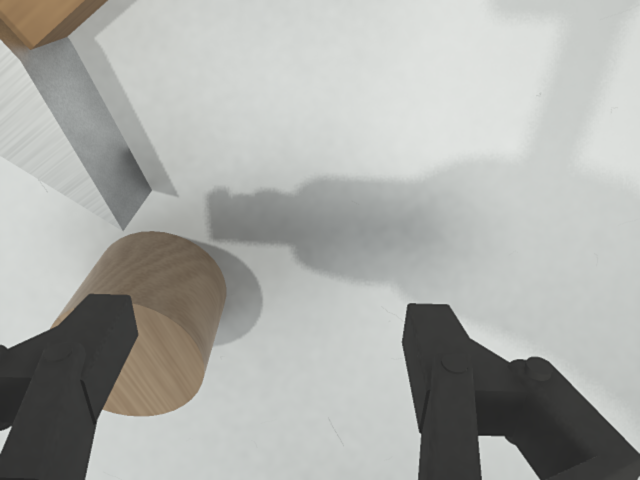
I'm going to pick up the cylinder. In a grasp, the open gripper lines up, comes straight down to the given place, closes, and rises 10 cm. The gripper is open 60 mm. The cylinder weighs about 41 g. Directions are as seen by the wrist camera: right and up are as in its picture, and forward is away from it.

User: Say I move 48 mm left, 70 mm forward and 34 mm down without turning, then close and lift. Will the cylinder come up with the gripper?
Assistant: No
